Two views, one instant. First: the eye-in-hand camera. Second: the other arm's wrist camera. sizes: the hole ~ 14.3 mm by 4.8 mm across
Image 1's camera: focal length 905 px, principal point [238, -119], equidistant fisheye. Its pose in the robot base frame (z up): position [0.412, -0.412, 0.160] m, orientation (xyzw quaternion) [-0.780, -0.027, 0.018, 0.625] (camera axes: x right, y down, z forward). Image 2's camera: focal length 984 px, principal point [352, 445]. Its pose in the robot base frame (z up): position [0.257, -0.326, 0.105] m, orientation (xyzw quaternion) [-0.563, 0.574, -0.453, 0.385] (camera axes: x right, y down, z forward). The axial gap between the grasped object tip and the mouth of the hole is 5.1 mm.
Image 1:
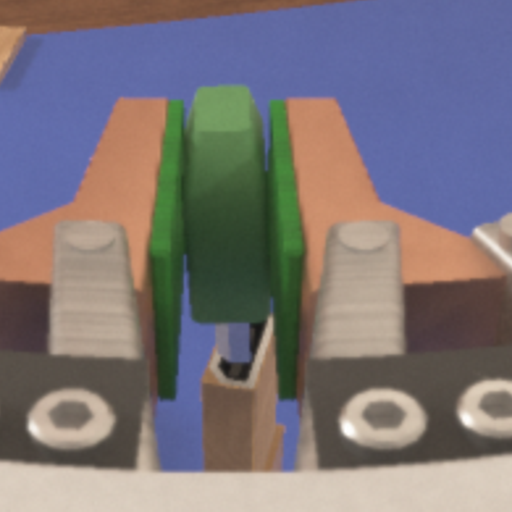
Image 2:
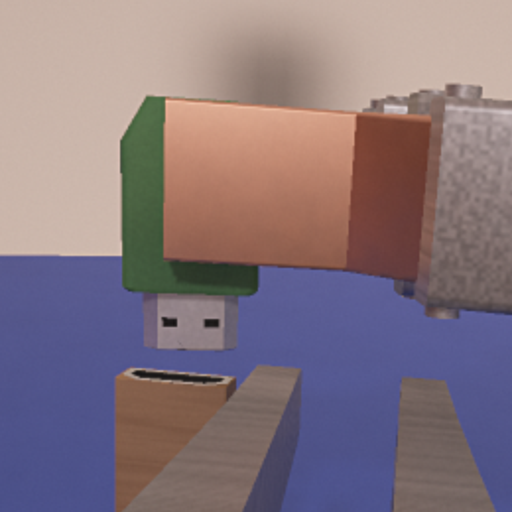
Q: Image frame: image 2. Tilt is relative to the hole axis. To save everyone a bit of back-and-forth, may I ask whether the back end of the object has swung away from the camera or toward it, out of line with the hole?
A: Toward
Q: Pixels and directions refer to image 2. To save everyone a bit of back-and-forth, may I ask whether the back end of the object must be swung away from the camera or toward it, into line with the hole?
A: Away
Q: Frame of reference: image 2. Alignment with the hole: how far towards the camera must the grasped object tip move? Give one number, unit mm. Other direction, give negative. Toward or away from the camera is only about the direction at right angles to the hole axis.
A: -1.4
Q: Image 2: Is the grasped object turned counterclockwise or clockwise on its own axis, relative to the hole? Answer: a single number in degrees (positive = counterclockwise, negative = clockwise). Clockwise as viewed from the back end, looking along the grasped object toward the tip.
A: +14
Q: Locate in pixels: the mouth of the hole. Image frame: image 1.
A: [242, 347]
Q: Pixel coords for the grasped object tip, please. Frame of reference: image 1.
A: [233, 330]
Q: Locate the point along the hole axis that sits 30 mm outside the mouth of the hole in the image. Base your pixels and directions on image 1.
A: [243, 175]
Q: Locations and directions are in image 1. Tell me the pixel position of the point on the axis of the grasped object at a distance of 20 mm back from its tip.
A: [227, 214]
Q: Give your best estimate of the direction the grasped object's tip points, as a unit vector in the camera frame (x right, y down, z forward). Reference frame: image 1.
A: [0.03, 0.98, 0.21]
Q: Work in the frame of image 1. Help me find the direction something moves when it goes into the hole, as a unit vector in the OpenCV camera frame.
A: [-0.01, 0.98, 0.22]
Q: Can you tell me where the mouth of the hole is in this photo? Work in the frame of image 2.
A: [176, 377]
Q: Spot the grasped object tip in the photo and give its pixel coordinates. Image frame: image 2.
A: [190, 347]
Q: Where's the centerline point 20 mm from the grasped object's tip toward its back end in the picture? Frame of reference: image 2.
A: [191, 212]
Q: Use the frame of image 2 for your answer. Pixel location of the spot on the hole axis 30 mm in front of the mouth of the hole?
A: [179, 176]
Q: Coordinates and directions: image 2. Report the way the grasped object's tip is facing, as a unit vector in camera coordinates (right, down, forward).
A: [-0.06, 0.94, 0.33]
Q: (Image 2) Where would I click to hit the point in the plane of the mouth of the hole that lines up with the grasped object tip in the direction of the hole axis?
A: [189, 380]
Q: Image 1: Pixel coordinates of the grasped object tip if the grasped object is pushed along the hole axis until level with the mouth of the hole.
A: [233, 356]
